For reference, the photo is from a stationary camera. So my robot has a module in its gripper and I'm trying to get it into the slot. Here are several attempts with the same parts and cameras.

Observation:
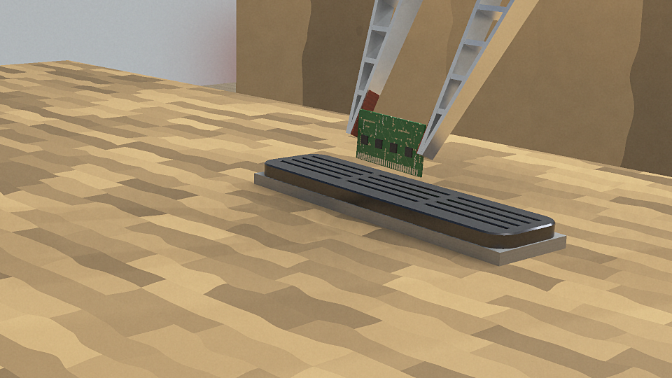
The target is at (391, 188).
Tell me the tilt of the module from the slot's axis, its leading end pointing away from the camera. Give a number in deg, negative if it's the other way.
-2

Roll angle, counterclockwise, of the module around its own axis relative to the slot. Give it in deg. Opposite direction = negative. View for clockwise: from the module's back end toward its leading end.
-4

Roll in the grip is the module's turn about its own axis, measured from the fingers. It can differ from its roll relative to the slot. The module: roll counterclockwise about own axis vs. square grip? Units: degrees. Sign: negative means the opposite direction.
0
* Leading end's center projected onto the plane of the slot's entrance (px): (386, 189)
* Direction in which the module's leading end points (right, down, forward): [-0.07, 0.98, 0.21]
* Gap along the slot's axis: 13.4 mm

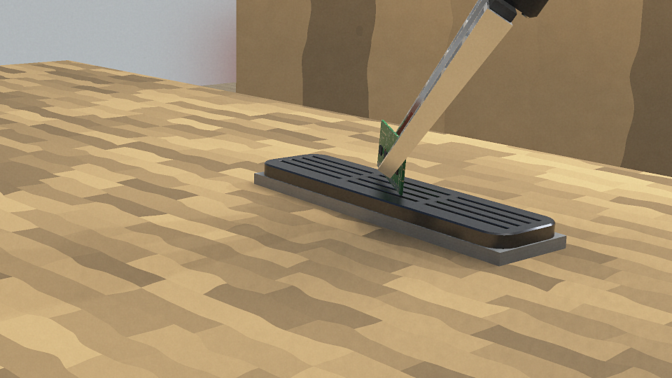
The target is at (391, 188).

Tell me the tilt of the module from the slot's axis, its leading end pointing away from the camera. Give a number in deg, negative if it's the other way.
3

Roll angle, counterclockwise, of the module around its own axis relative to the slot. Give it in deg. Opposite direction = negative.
-29

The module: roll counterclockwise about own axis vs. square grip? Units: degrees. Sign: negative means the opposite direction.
18
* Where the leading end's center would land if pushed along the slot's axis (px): (389, 184)
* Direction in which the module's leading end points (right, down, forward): [-0.08, 0.95, 0.29]
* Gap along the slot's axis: 2.7 mm

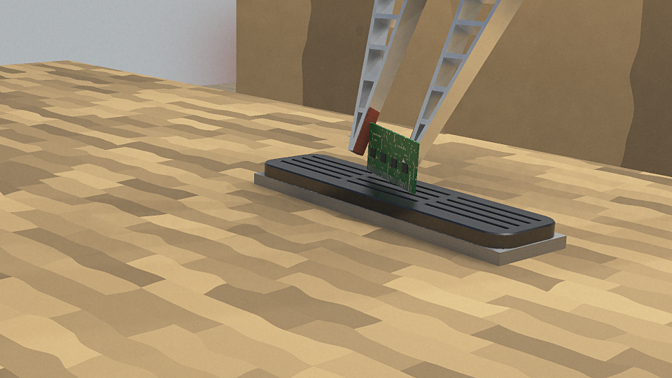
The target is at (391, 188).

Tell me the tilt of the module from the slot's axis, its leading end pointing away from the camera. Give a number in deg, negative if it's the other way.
0

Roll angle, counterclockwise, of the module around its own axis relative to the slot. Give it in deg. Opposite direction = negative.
-15

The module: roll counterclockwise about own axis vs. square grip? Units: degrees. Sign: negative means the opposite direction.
-15
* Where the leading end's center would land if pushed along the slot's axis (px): (389, 185)
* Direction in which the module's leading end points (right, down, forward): [-0.06, 0.97, 0.25]
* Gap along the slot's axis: 2.4 mm

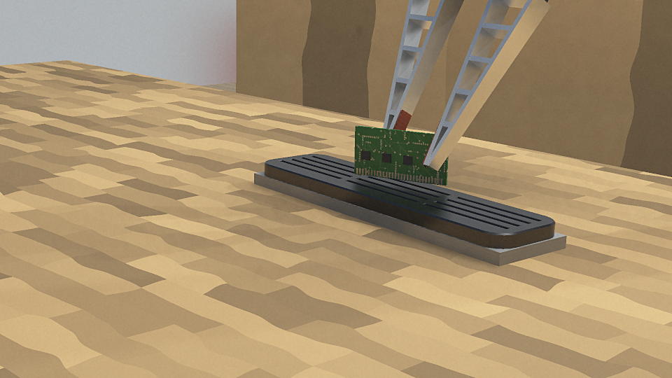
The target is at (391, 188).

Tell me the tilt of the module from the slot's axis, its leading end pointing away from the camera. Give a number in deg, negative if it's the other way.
0

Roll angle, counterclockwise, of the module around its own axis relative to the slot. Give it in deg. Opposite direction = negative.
23

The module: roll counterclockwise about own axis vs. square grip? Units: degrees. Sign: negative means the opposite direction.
23
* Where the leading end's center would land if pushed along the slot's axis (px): (399, 183)
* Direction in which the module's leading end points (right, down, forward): [-0.02, 0.97, 0.23]
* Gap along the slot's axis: 2.7 mm

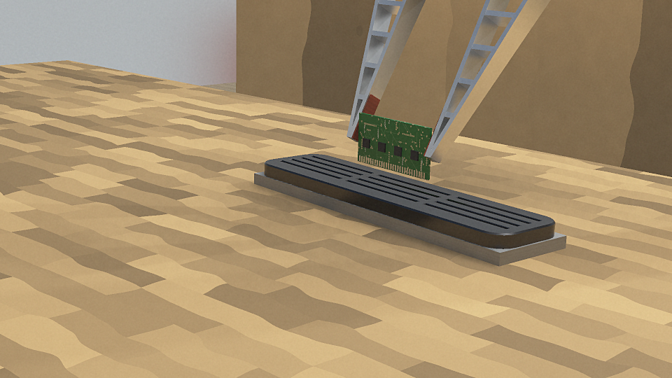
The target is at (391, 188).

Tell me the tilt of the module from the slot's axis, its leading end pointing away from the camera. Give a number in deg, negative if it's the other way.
0

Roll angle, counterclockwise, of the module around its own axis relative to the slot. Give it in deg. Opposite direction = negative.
0

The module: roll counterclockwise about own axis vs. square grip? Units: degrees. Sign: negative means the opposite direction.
0
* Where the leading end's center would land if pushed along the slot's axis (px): (391, 188)
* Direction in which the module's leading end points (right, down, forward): [-0.03, 0.97, 0.24]
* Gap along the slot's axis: 11.1 mm

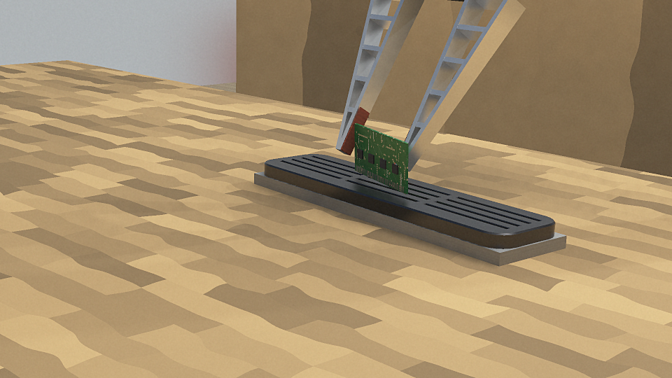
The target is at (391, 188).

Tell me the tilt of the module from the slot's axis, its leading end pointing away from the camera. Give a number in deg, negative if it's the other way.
2

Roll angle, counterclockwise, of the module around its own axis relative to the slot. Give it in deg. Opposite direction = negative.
-12

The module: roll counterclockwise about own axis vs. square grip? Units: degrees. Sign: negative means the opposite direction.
-12
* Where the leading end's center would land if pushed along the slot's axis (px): (380, 186)
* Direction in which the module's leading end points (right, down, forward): [0.01, 0.96, 0.28]
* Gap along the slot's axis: 2.8 mm

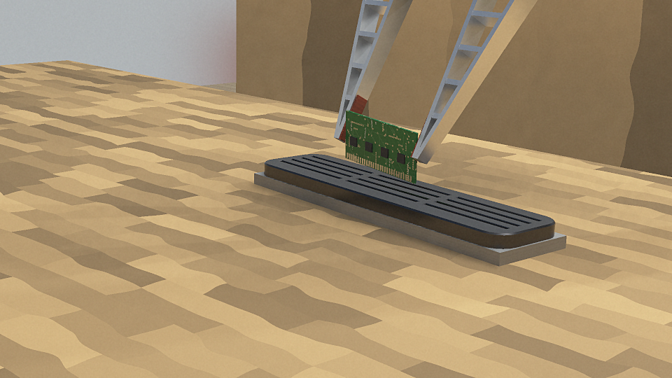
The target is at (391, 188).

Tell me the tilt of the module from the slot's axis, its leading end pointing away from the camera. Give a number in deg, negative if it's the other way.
6

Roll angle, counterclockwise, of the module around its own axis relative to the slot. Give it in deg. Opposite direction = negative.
0

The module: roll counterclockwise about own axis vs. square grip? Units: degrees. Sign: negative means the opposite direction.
0
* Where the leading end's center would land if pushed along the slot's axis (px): (378, 188)
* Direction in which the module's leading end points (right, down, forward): [-0.01, 0.94, 0.34]
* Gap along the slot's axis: 10.9 mm

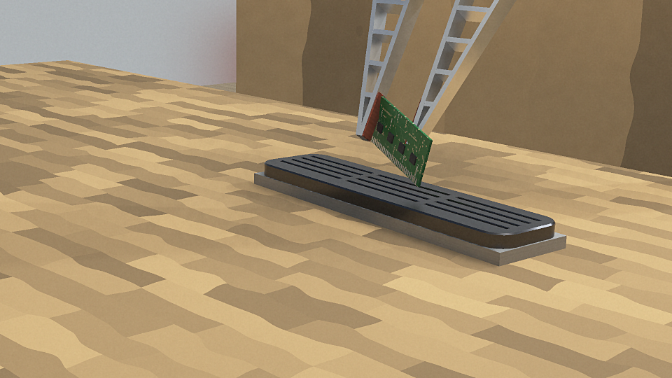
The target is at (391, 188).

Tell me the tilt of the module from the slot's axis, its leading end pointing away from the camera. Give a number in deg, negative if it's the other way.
12

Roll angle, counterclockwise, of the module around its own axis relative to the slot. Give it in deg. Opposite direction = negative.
-13

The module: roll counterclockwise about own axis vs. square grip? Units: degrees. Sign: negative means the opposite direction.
-26
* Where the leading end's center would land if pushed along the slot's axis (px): (393, 185)
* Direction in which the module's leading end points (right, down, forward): [-0.21, 0.88, 0.43]
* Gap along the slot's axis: 13.7 mm
